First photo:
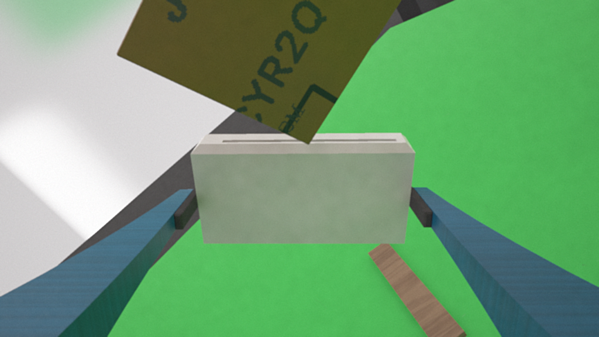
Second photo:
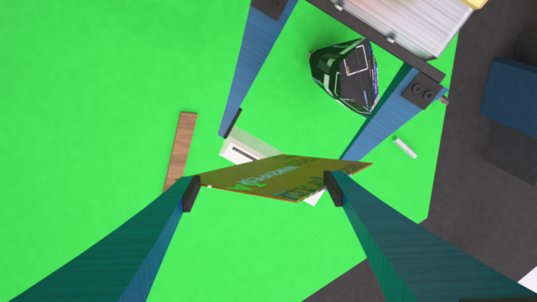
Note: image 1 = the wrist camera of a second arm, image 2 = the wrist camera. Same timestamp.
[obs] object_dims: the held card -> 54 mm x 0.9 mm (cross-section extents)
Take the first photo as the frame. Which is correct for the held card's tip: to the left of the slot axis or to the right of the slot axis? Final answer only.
Left

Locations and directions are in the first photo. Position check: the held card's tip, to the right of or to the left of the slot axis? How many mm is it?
21.1 mm left
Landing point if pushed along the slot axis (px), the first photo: (236, 176)

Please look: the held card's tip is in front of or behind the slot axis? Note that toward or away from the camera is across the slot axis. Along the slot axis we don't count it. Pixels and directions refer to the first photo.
In front

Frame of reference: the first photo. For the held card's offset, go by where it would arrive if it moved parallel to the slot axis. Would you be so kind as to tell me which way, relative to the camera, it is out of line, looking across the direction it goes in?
Toward the camera

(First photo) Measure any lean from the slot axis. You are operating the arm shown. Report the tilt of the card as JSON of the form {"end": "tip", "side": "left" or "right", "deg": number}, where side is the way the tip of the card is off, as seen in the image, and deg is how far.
{"end": "tip", "side": "left", "deg": 34}
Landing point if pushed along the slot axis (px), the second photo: (319, 149)
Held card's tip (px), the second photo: (324, 158)
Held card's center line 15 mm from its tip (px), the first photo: (261, 52)
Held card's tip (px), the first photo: (229, 108)
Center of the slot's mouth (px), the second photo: (271, 169)

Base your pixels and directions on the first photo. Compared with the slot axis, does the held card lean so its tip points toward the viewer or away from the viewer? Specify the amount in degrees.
8° toward
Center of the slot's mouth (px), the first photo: (308, 140)

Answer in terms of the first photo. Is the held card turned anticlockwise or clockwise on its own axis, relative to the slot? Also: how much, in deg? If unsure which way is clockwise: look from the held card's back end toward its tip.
32° anticlockwise

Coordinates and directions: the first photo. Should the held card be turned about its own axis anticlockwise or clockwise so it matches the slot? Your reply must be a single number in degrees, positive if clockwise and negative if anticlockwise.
32
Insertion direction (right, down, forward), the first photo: [0.02, 0.90, 0.43]

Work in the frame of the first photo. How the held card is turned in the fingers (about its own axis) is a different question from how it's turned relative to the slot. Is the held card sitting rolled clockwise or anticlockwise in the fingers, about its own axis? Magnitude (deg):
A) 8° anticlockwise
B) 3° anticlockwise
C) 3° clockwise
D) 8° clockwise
C
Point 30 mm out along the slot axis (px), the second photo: (273, 187)
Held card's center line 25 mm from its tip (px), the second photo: (305, 165)
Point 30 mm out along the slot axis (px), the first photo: (308, 41)
